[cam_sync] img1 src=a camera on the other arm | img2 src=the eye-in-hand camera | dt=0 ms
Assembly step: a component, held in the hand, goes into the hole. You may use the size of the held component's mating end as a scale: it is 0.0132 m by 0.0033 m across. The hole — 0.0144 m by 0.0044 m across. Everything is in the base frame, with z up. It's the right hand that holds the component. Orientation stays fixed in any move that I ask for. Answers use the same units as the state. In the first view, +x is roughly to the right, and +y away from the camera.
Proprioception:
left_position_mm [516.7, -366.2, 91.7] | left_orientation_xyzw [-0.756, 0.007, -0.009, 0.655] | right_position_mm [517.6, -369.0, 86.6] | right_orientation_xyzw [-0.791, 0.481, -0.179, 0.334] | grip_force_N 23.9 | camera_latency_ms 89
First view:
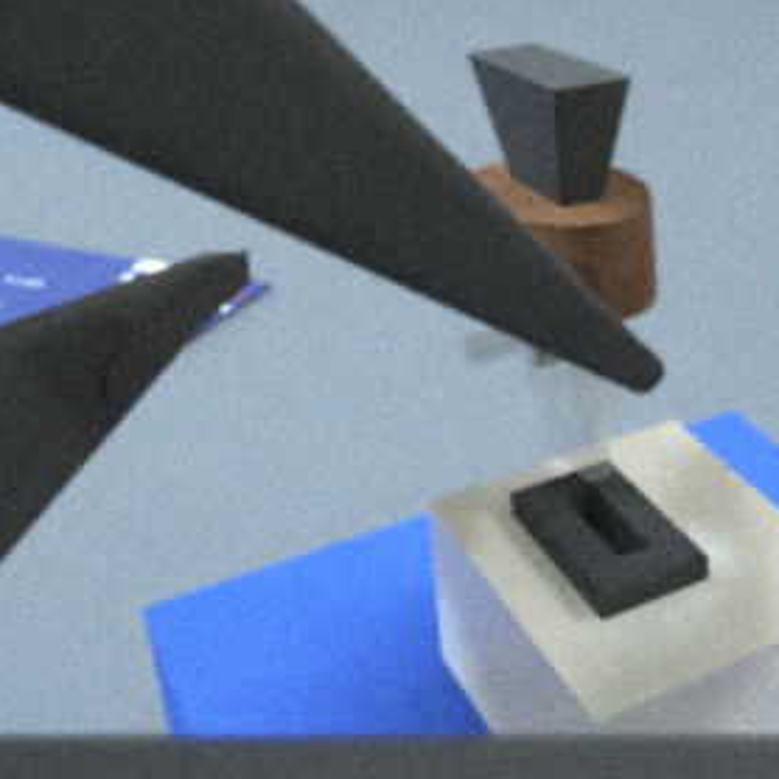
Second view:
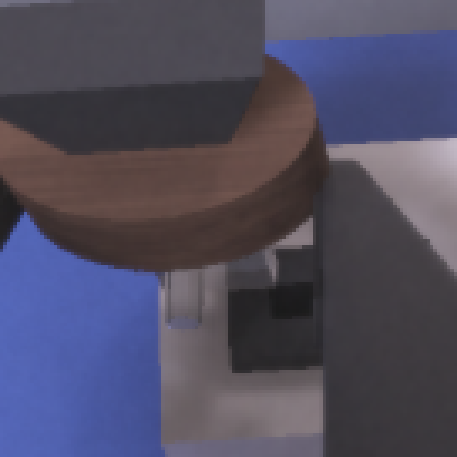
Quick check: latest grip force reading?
23.9 N
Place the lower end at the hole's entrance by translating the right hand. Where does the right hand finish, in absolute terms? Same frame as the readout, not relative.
[521.6, -381.4, 85.8]
